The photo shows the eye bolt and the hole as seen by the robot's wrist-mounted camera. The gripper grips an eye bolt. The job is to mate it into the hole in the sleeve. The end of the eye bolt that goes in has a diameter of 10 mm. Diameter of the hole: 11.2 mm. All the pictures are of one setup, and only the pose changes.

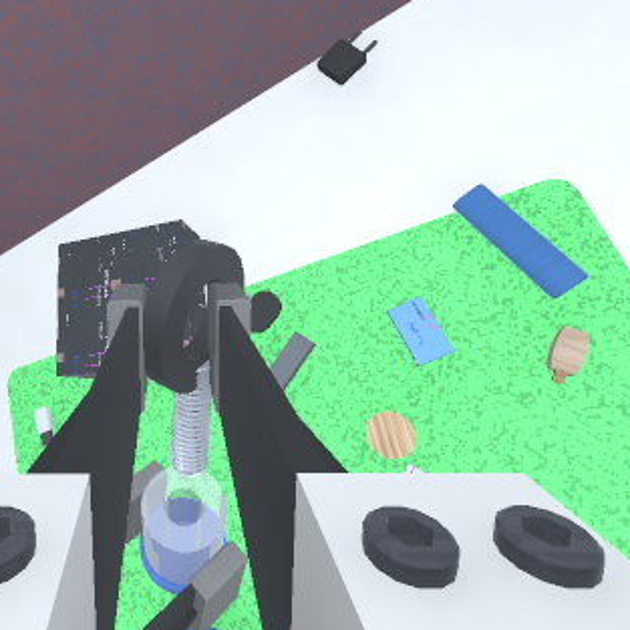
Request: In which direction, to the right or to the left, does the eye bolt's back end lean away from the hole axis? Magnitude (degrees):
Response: right, 1.1 degrees

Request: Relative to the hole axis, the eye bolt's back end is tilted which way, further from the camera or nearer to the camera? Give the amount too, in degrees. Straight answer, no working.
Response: further, 15.7 degrees

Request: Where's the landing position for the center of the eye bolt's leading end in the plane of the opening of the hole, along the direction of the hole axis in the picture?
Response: (188, 508)

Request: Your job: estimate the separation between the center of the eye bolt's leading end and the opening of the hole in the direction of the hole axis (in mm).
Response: 25.3 mm

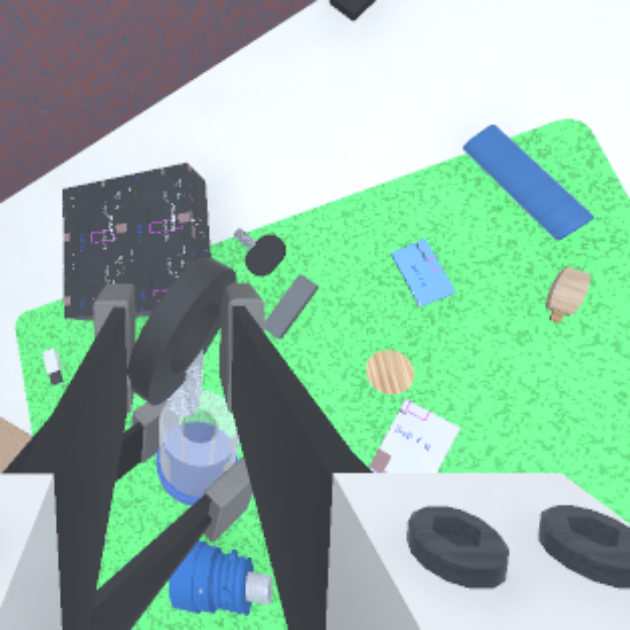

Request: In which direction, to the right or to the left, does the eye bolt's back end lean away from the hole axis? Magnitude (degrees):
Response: right, 0.3 degrees

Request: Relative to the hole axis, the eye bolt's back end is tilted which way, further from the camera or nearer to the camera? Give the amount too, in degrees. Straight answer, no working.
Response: nearer, 10.1 degrees

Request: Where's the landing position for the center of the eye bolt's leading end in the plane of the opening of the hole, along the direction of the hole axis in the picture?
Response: (183, 420)

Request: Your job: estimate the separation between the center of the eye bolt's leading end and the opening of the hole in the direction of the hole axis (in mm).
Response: 11.8 mm

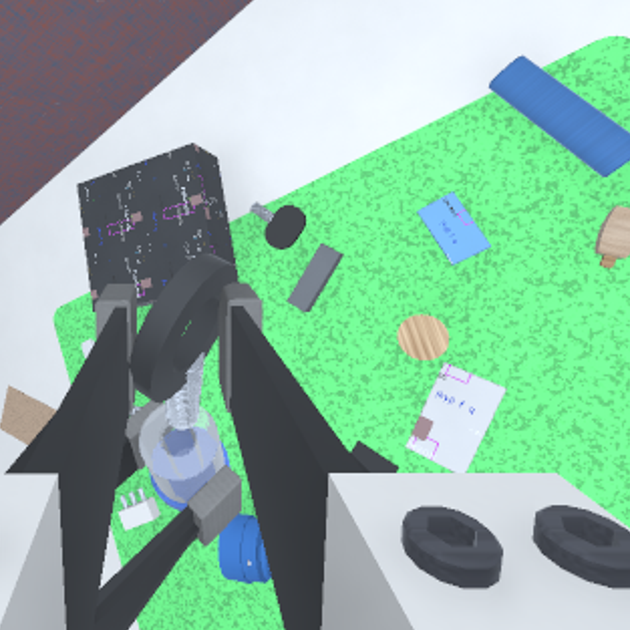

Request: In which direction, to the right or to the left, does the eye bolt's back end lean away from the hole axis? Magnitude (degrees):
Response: right, 9.7 degrees

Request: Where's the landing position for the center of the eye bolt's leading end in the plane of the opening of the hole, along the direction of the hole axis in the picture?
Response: (189, 436)

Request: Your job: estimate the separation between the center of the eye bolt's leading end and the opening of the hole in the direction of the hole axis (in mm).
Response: 15.9 mm

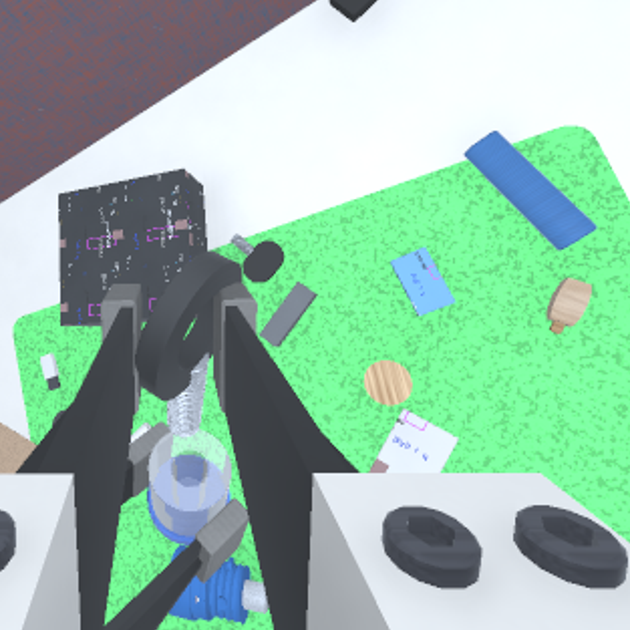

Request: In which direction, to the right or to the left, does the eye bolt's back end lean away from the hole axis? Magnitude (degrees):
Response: right, 1.9 degrees

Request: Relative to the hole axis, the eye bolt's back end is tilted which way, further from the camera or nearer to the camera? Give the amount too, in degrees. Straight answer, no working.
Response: further, 1.5 degrees

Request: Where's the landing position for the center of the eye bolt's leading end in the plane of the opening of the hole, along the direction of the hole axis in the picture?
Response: (183, 449)

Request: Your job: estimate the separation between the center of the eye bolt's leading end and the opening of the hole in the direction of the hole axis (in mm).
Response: 18.3 mm

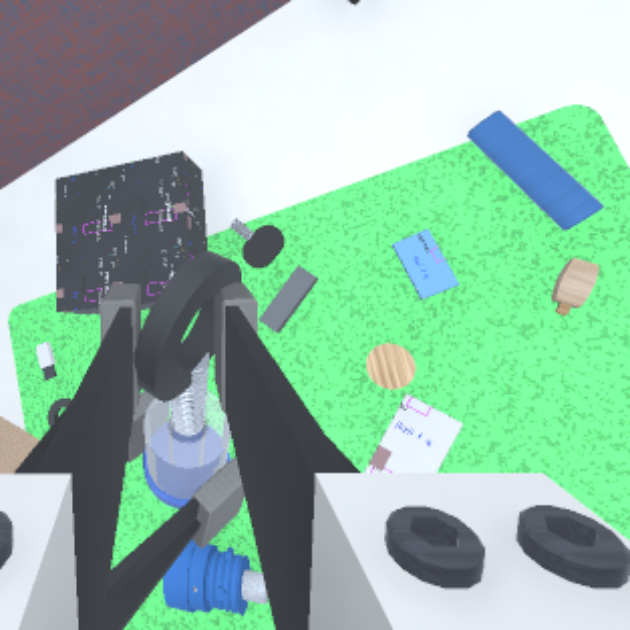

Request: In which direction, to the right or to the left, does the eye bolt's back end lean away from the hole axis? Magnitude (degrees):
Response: 0.0 degrees

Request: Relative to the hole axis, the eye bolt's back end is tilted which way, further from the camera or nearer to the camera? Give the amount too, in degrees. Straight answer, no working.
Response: 0.0 degrees

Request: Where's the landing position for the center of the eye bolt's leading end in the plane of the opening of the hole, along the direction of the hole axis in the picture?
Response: (187, 423)

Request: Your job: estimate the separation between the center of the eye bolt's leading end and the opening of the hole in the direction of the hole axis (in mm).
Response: 1.4 mm

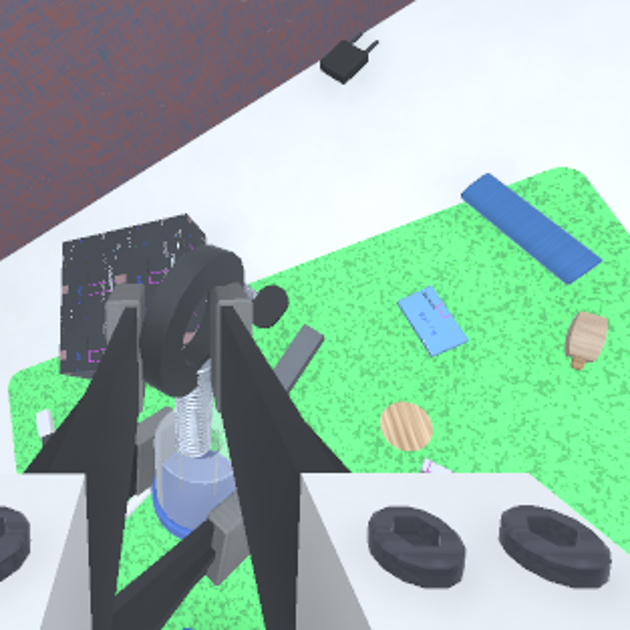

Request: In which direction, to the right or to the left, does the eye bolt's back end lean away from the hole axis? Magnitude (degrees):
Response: left, 0.1 degrees

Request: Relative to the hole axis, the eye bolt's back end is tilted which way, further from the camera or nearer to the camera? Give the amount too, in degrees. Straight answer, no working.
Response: further, 0.9 degrees

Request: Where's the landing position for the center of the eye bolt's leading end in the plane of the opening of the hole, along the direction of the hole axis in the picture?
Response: (193, 443)

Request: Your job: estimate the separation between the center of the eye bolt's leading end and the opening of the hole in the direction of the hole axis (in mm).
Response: 0.2 mm

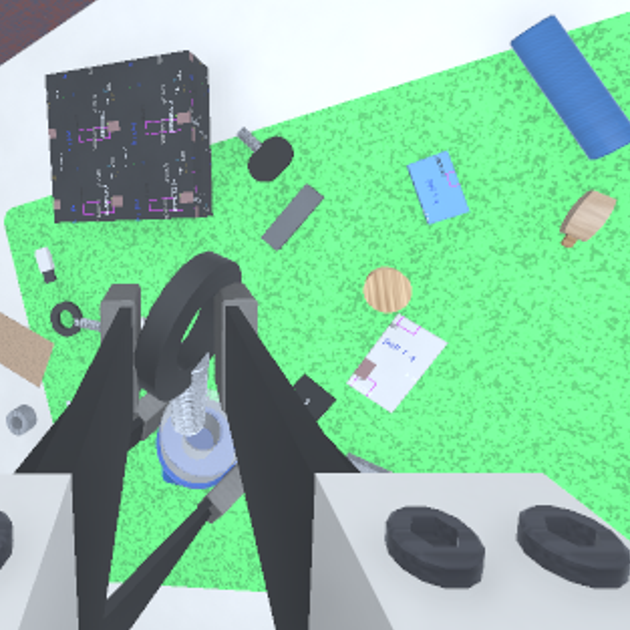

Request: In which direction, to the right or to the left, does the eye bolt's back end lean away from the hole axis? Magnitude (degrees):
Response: left, 1.2 degrees

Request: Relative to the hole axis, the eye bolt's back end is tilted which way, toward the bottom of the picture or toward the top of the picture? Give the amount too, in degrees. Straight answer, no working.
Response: up, 16.5 degrees

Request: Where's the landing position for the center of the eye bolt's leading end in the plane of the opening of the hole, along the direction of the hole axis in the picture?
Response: (186, 425)

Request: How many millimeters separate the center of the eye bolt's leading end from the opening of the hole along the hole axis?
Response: Hard to tell from nearly end-on: probably 1 to 17 mm. A side view would settle it.

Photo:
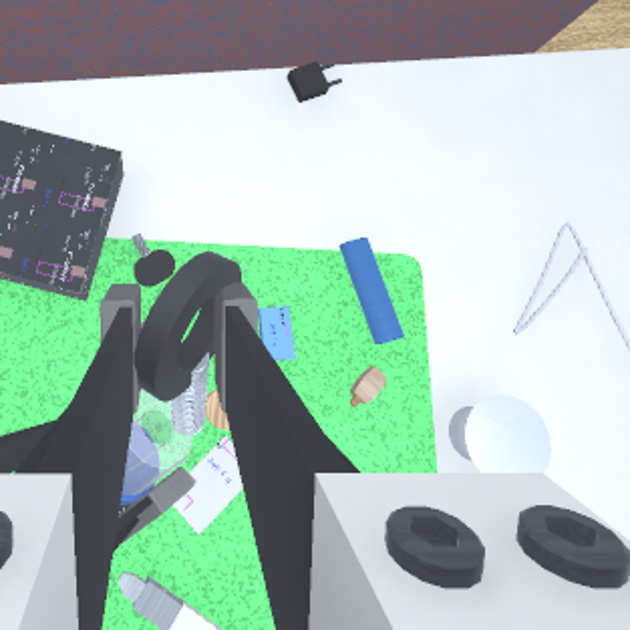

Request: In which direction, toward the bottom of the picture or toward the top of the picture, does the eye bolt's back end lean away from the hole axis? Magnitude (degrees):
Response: up, 21.1 degrees

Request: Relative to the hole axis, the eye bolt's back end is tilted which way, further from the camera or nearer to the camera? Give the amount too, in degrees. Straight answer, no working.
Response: nearer, 22.7 degrees

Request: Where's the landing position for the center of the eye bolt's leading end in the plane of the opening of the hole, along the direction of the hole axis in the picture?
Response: (167, 437)

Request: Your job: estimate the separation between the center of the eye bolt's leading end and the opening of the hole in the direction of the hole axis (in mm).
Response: 12.1 mm
